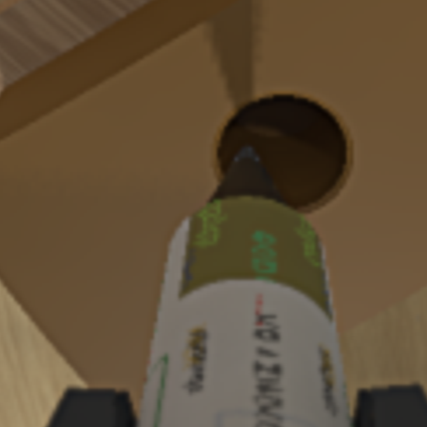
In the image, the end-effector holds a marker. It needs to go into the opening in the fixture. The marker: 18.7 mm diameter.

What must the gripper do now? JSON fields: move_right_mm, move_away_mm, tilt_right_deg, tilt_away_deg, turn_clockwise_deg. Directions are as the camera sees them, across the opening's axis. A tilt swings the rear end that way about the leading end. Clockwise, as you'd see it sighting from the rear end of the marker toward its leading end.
{"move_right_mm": 5.6, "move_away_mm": 2.5, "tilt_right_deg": 0, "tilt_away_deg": 0, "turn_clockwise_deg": 0}
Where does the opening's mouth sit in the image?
(282, 156)
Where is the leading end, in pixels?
(247, 151)
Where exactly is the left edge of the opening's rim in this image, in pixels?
(217, 158)
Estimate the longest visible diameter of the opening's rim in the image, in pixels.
130 px
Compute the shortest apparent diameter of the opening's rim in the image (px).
116 px
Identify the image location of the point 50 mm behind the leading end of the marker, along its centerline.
(245, 306)
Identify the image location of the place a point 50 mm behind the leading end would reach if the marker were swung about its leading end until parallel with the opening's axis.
(245, 307)
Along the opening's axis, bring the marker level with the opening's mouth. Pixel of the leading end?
(247, 143)
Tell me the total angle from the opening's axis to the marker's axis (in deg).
0 deg
